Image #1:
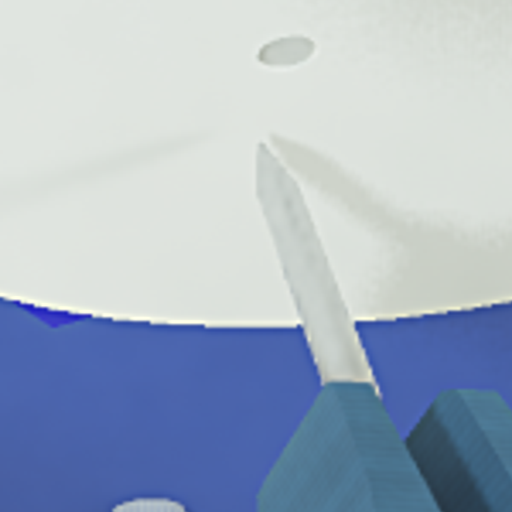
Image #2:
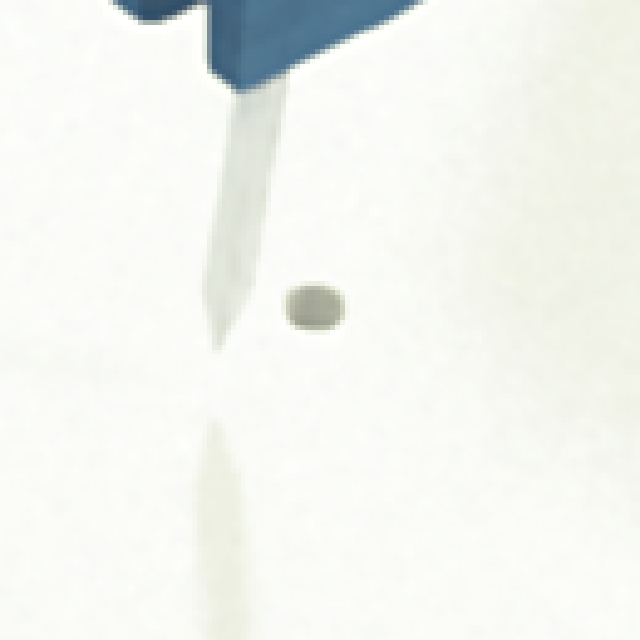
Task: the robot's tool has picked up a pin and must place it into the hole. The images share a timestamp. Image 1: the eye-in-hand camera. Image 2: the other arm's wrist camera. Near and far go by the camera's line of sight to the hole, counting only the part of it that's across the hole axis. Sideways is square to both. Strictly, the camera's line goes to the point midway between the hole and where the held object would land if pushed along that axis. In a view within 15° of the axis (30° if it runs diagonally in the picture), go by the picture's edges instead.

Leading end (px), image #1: [260, 144]
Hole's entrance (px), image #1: [287, 54]
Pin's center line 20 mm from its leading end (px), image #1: [329, 330]
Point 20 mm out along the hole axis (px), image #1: [355, 257]
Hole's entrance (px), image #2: [314, 306]
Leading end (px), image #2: [215, 351]
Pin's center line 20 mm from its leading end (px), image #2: [255, 121]
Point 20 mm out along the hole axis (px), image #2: [331, 99]
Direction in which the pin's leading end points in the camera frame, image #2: [-0.11, 0.79, 0.61]
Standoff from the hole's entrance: 2.8 mm
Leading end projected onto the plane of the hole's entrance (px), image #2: [214, 379]
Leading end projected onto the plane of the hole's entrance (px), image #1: [252, 118]
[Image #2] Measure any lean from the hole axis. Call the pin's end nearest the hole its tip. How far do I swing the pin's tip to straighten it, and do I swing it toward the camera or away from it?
6°, away from the camera
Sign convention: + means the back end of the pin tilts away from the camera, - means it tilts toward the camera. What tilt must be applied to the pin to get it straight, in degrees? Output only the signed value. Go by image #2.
-6
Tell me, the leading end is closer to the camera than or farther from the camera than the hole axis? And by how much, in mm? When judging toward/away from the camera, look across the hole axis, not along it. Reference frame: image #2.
Closer, 7.7 mm
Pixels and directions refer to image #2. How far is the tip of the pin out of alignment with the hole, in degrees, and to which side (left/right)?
5 degrees, left
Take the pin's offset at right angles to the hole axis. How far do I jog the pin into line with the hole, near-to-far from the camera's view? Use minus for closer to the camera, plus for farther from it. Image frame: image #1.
-9.1 mm
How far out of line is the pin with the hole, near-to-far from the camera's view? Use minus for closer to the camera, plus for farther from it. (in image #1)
+9.1 mm
